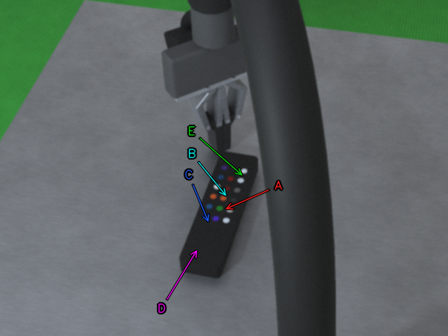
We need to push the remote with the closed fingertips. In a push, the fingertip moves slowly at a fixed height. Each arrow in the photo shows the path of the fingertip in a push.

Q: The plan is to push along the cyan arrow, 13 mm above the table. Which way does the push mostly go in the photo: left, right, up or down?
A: down

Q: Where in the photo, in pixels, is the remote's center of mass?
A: (220, 211)

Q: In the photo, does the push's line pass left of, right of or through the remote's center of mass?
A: Right of it

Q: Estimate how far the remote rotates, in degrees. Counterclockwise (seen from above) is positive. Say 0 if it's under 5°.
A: -22
